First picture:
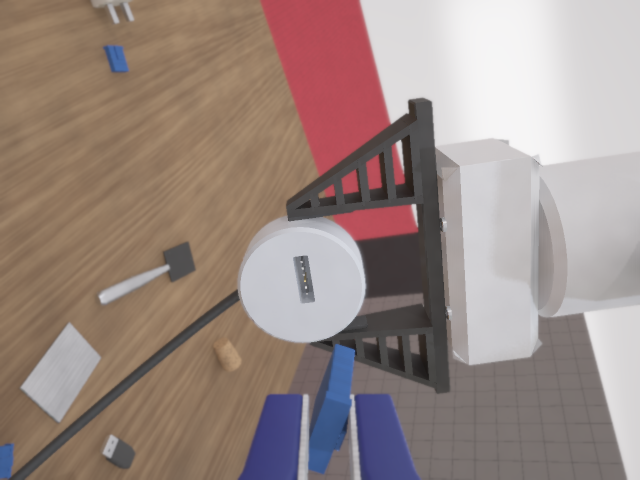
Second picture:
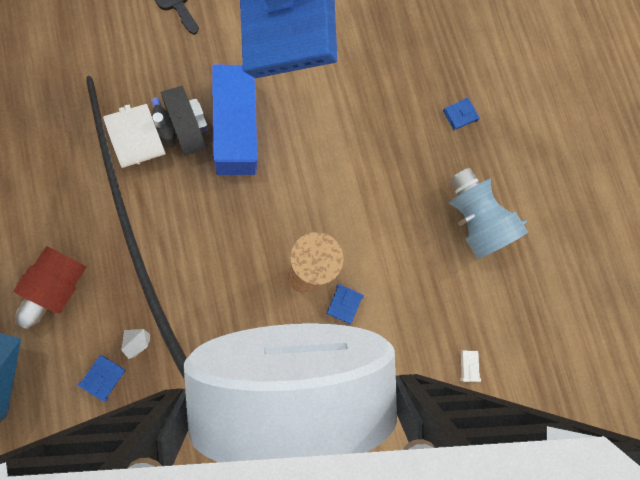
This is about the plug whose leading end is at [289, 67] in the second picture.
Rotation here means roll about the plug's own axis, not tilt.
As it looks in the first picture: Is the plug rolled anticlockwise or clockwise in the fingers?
clockwise
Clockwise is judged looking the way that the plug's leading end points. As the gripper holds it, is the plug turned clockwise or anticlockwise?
clockwise
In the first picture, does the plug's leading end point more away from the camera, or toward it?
away
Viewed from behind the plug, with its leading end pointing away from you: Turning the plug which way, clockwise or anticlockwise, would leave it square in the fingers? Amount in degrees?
anticlockwise, 17°
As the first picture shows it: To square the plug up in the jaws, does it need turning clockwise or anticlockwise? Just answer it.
anticlockwise
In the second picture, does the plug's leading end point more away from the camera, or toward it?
toward
